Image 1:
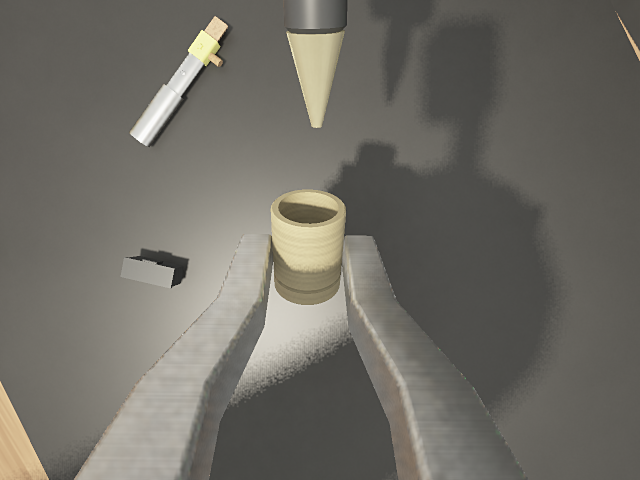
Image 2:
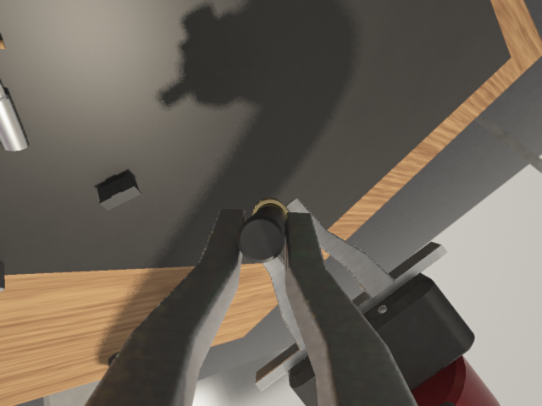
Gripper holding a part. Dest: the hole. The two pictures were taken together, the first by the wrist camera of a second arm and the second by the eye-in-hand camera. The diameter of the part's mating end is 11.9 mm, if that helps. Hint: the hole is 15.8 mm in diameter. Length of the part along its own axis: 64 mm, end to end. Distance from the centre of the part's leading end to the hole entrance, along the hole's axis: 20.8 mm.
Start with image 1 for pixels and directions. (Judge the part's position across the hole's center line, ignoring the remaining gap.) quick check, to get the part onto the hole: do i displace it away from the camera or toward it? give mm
toward the camera, 2 mm
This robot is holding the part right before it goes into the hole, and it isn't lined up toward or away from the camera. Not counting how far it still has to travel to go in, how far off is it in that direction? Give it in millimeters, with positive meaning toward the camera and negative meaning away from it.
-2 mm
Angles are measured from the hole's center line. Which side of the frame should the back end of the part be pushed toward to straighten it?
Right
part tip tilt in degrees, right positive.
2
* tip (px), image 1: (316, 126)
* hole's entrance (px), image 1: (308, 206)
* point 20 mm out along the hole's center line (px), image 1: (309, 132)
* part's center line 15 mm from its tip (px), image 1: (315, 54)
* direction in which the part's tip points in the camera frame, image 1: [0.02, 0.83, 0.56]
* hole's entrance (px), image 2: (270, 218)
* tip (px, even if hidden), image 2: (271, 217)
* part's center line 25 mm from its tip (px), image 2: (268, 223)
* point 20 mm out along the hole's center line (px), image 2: (270, 222)
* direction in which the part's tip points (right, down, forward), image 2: [0.06, -0.06, 1.00]
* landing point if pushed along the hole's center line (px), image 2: (270, 213)
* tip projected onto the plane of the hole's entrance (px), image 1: (314, 203)
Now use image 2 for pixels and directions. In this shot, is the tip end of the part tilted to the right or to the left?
It's tilted to the right.
